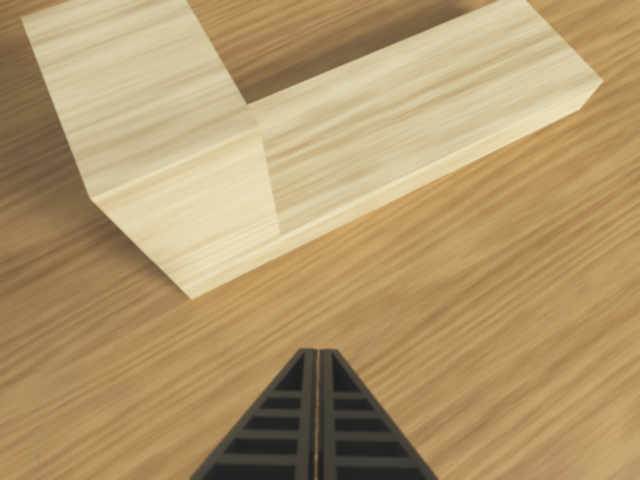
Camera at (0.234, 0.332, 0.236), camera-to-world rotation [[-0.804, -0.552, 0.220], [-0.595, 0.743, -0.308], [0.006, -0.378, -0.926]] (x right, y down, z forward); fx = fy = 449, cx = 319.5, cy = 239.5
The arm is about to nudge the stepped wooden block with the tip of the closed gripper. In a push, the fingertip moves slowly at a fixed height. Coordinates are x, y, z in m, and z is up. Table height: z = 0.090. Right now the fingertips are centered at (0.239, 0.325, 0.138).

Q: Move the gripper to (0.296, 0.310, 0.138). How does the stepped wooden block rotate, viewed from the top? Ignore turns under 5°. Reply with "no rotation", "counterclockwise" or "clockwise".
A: clockwise

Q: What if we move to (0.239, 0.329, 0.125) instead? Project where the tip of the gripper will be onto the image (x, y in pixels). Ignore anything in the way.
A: (308, 399)

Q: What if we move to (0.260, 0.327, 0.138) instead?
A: (234, 325)

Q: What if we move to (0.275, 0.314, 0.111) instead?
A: (241, 277)
